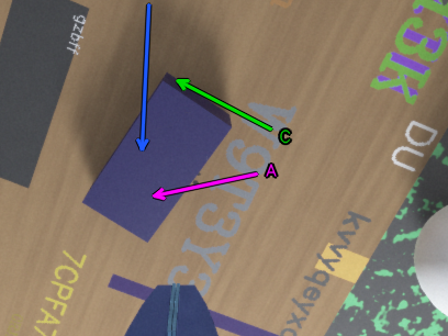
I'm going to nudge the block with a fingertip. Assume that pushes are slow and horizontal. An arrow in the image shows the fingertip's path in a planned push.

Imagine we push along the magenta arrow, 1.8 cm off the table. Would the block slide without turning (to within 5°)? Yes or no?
No
